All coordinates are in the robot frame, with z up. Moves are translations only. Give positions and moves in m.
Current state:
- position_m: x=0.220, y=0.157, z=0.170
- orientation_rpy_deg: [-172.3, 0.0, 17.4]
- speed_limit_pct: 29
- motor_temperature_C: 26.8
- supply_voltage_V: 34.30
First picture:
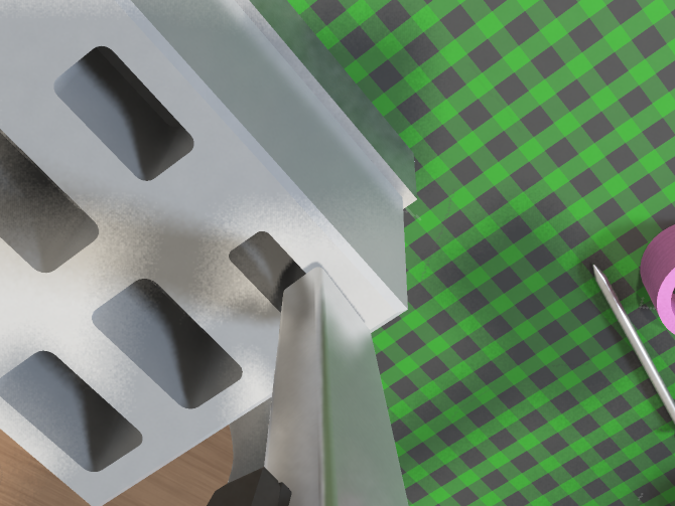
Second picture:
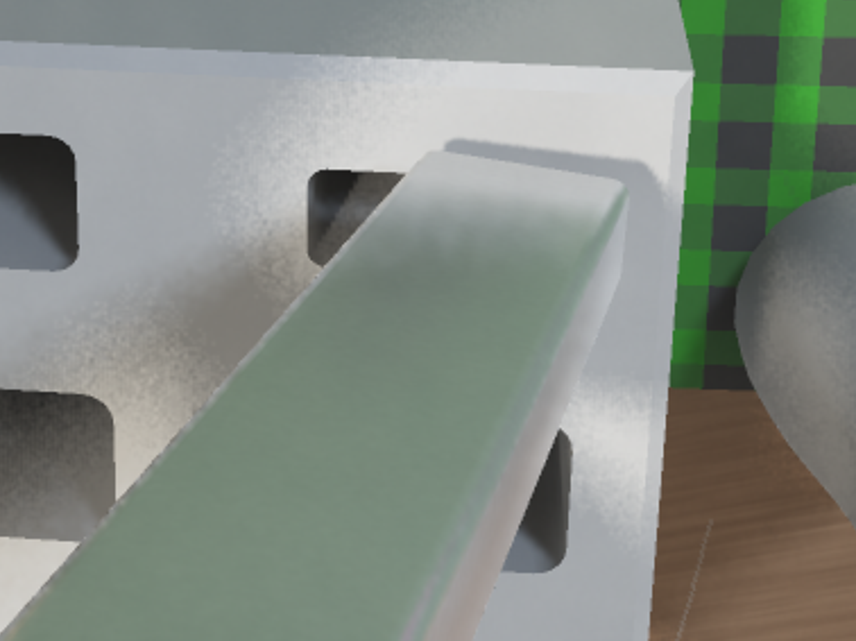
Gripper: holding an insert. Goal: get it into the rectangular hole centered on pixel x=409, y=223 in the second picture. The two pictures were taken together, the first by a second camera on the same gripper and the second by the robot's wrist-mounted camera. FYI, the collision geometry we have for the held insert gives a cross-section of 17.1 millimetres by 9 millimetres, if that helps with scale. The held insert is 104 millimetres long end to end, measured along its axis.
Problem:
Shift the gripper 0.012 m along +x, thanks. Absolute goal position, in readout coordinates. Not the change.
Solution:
x=0.232, y=0.157, z=0.170
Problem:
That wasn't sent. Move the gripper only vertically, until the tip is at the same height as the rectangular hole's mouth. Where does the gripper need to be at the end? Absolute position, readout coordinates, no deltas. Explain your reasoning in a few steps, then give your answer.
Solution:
Now at x=0.220, y=0.157, z=0.170
Move by x=0.000, y=0.000, z=-0.009
x: 0.220 + 0.000 = 0.220
y: 0.157 + 0.000 = 0.157
z: 0.170 - 0.009 = 0.161
Final answer: x=0.220, y=0.157, z=0.161
